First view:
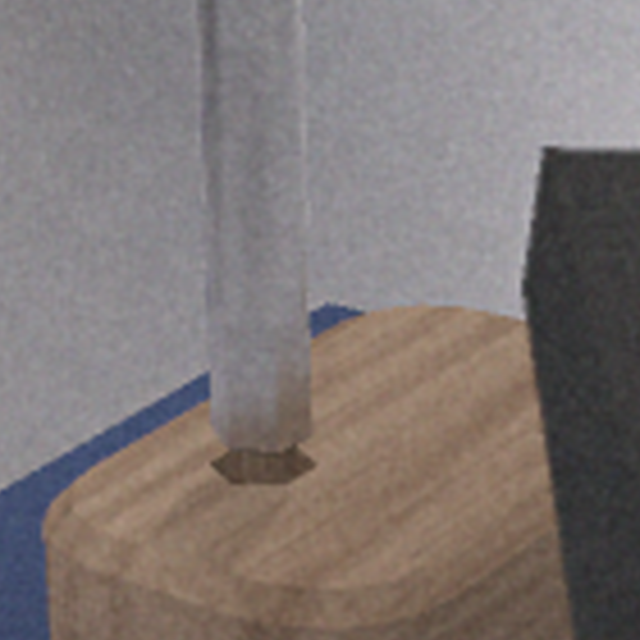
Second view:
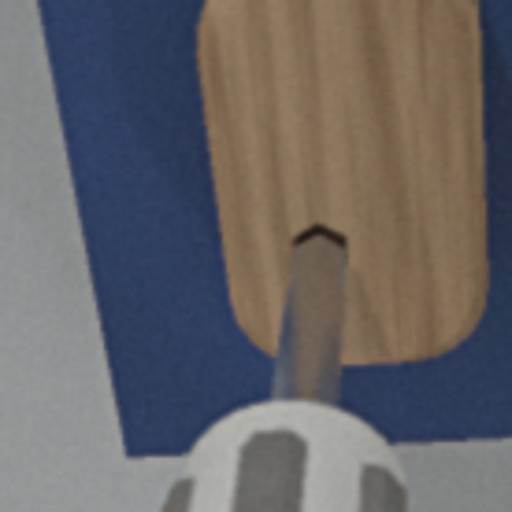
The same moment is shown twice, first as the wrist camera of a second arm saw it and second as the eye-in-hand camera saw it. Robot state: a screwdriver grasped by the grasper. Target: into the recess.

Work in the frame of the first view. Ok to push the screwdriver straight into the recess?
Not yet. Twist the screwdriver 6 degrees anticlockwise, as seen from its tail end. Then slide it straight in.
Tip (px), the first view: [261, 438]
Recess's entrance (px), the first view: [263, 464]
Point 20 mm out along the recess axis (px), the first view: [255, 204]
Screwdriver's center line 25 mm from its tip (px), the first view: [251, 108]
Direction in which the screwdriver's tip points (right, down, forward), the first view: [0.06, 0.94, 0.34]
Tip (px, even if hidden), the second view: [318, 260]
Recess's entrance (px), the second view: [319, 252]
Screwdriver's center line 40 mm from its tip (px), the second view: [300, 437]
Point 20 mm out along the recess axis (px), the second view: [311, 332]
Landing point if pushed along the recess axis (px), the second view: [319, 252]
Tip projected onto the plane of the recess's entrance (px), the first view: [262, 464]
